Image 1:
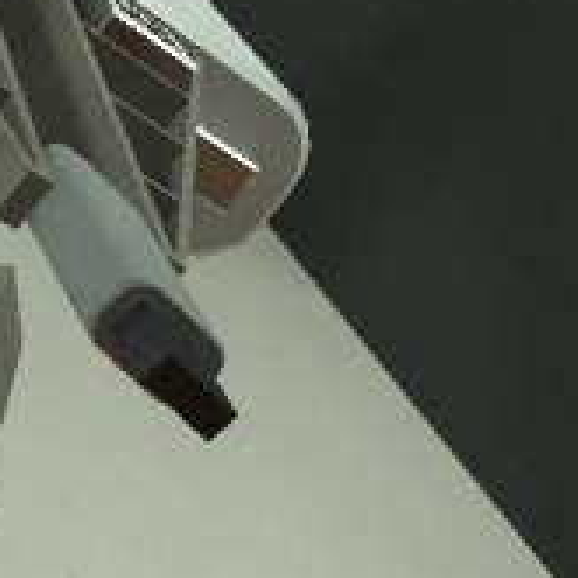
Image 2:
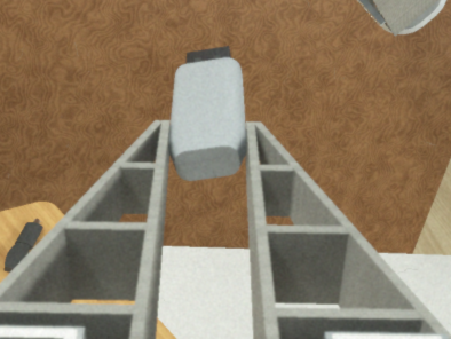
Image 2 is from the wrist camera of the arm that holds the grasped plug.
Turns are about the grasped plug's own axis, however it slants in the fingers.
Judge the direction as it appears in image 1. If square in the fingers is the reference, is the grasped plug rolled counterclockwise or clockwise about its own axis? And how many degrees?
clockwise, 11°

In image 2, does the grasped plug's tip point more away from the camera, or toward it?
away

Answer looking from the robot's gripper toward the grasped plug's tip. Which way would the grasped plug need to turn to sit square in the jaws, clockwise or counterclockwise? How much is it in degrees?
clockwise, 11°

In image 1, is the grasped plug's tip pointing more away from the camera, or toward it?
toward

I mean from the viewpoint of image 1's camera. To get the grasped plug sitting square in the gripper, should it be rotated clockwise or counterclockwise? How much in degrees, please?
counterclockwise, 11°
